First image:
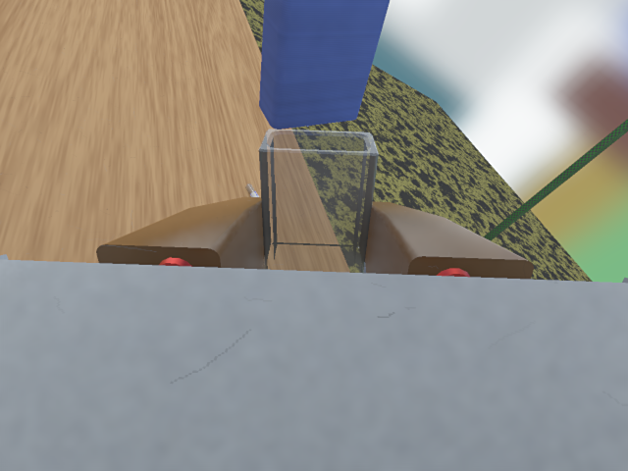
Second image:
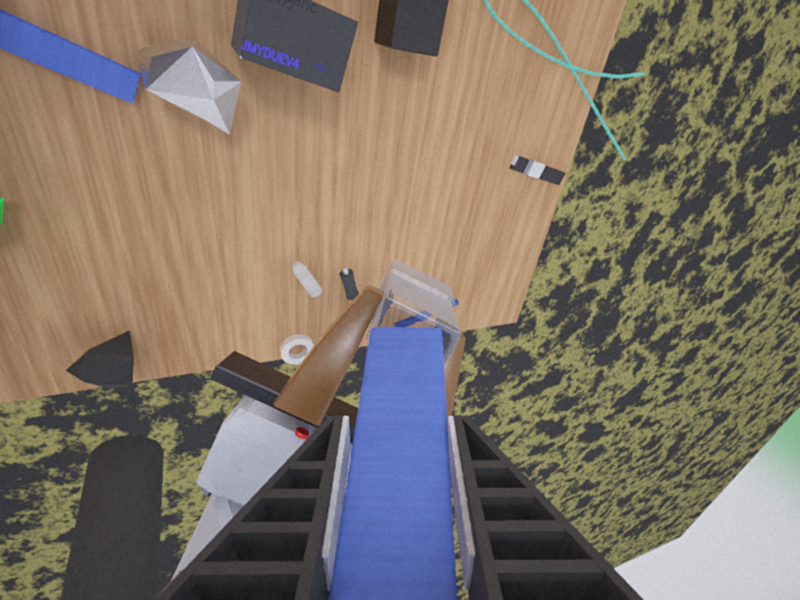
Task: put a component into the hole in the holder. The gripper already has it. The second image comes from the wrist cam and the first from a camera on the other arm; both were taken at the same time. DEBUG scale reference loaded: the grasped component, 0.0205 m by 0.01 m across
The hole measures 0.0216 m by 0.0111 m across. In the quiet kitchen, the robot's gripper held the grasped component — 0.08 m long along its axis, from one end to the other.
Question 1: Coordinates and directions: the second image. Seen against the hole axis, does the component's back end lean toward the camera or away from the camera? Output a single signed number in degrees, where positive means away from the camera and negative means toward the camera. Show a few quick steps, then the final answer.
Tip at [406, 340]
50 mm back along its center line: [398, 506]
If it were straight, that would be at [401, 441]
The difference has a component of 74.8 px away from the camera
At about 4.55 px/mm, that's 74.8 / 4.55 = 16.4 mm
Its back end leans asin(16.4 / 50) = 19° that way, so its tip points toward the camera
So: 19
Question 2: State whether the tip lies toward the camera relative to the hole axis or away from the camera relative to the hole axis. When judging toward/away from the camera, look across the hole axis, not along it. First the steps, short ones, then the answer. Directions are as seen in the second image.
The second image: tip at [406, 340], hole at [413, 336]
The first image: tip at [308, 111], hole at [318, 140]
Let g be the gap along the axis, d the offset away from the second image's camera, and s the offset to the right in the second image
s ≈ -2.1 mm
In the second image it looks 1.1 mm out along the axis: 0.35 g + 0.94 d + 0.02 s = 1.1
In the first image it looks 6.0 mm out along the axis: 0.95 g - 0.29 d + 0.14 s = 6.0
Solving: g = 6.3 mm, d = -1.1 mm
So: toward
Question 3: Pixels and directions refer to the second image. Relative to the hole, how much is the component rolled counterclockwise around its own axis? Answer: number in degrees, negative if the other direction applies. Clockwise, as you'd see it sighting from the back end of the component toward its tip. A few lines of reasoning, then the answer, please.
Across its tip, its midline runs from [370, 339] to [441, 340]
Matched to the hole, that would run from [373, 327] to [437, 352]
So it's rolled about 27° counterclockwise
So: 27
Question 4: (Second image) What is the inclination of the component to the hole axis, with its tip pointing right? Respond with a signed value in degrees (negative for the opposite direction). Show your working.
Tip at [406, 340]
50 mm back along its center line: [398, 506]
If it were straight, that would be at [401, 441]
The difference has a component of 1.7 px left
At about 5.34 px/mm, that's 1.7 / 5.34 = 0.3 mm
Its back end leans asin(0.3 / 50) = 0° that way
So: 0
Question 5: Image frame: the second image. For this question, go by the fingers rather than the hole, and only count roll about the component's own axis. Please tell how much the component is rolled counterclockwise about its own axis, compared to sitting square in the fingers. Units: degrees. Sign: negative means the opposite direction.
1
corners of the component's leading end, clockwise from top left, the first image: [256, 103], [340, 95], [359, 119], [272, 130]
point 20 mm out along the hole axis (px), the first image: [322, 41]
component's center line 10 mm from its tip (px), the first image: [316, 67]
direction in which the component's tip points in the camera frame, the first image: [-0.16, 0.63, 0.76]
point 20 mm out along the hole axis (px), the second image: [413, 363]
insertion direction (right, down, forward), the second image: [0.03, -0.27, 0.96]
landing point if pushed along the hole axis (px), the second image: [406, 332]
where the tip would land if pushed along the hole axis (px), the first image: [308, 139]
